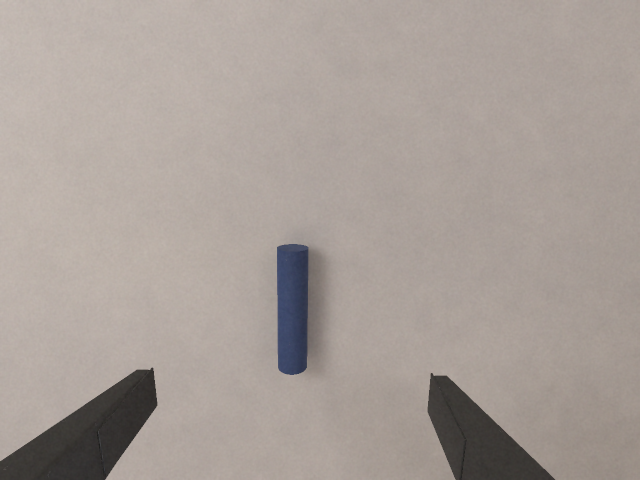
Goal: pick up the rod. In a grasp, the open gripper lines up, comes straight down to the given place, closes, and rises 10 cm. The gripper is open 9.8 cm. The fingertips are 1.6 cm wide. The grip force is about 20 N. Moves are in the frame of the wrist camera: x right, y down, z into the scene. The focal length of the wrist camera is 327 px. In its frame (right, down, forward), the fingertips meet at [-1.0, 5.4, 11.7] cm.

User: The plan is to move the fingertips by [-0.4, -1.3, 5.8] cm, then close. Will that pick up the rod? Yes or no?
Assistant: No

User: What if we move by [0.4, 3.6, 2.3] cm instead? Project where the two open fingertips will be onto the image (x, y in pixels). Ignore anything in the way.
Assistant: [193, 445] and [421, 451]

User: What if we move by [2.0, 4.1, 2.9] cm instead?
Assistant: [233, 448] and [453, 453]

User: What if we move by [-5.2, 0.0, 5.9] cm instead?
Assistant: [114, 337] and [295, 340]

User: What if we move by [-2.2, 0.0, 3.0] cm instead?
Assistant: [141, 357] and [358, 361]

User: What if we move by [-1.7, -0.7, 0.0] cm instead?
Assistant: [108, 366] and [380, 371]

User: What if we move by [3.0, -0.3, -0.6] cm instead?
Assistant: [235, 386] and [524, 392]

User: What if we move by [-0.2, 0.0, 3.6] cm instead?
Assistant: [188, 352] and [398, 356]
